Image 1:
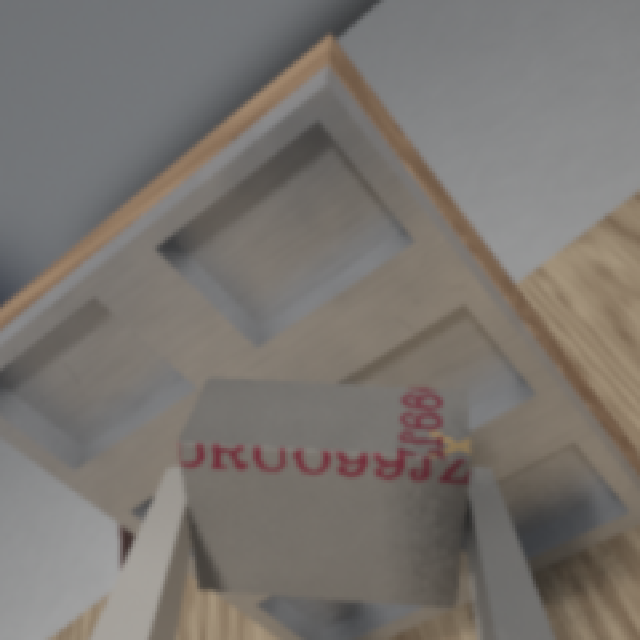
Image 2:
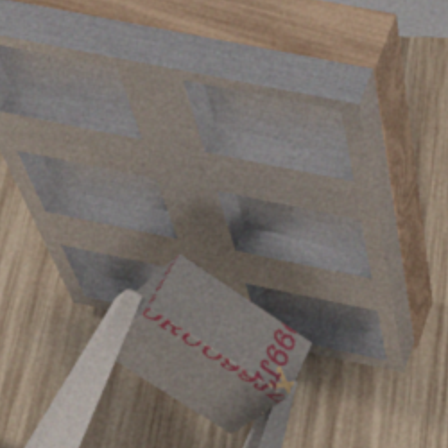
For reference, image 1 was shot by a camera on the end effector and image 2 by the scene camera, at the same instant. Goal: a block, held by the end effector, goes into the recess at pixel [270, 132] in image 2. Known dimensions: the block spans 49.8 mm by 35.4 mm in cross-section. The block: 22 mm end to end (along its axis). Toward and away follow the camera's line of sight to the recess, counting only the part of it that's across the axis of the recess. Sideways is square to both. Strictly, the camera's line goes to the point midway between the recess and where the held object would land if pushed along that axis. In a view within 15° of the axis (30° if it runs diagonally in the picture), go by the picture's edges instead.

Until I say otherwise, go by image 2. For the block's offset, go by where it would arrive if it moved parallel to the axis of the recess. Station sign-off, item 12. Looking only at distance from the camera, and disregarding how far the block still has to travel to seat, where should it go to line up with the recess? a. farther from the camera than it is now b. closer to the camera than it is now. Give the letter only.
b

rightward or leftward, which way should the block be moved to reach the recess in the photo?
leftward

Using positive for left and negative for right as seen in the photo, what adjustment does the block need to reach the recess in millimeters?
+9 mm

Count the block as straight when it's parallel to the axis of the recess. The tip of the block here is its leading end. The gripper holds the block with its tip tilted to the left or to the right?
The tip is tilted to the right.

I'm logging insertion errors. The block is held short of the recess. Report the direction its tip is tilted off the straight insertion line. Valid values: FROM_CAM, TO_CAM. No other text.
FROM_CAM

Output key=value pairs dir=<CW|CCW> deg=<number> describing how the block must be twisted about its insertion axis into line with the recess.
dir=CCW deg=38
